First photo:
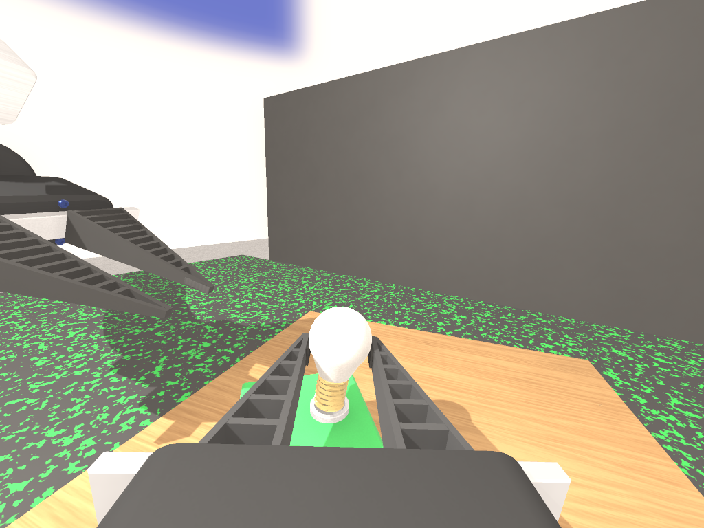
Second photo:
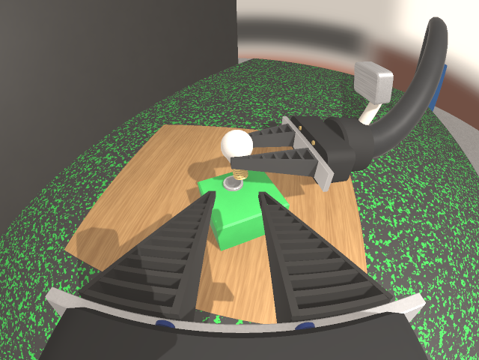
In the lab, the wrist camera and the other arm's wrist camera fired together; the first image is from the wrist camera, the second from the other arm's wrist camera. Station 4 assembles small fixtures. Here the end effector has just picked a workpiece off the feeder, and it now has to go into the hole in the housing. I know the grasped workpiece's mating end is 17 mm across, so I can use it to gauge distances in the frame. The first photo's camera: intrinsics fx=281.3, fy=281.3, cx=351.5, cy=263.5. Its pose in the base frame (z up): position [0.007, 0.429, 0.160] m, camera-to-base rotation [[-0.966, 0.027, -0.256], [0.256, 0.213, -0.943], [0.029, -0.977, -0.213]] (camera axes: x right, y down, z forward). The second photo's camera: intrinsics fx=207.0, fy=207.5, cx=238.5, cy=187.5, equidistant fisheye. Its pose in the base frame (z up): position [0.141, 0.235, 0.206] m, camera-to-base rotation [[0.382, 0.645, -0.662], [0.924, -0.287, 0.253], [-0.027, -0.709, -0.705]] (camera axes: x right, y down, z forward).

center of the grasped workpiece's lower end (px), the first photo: [328, 402]
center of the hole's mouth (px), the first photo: [329, 403]
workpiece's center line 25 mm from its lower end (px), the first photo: [336, 359]
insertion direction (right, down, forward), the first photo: [-0.03, 0.98, 0.21]
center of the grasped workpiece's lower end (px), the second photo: [240, 176]
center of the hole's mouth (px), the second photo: [233, 181]
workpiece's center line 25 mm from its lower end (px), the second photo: [238, 156]
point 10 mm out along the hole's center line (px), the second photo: [232, 175]
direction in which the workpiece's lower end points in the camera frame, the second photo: [0.12, 0.79, 0.60]
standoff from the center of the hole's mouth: 7.6 mm
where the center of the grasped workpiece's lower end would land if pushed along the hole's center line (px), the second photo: [241, 181]
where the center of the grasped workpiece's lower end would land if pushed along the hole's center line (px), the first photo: [328, 414]
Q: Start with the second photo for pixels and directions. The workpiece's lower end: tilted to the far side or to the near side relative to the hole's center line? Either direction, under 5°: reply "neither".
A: near side
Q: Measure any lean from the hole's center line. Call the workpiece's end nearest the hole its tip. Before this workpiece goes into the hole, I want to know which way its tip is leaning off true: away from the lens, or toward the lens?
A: Toward the lens
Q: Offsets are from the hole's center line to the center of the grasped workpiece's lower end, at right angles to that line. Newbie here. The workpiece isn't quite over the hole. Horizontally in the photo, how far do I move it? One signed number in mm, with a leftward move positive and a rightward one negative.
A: +8.9 mm
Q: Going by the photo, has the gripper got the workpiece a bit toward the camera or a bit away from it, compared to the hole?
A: A bit away from the camera, 0.9 mm.
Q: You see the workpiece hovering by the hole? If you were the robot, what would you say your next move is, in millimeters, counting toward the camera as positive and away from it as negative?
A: +0.9 mm
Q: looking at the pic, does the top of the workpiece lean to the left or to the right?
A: left
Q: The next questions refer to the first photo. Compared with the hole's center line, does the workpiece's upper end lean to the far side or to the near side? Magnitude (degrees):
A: 3° to the far side
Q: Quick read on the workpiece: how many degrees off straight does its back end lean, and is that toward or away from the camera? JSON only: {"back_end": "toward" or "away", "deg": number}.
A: {"back_end": "away", "deg": 3}
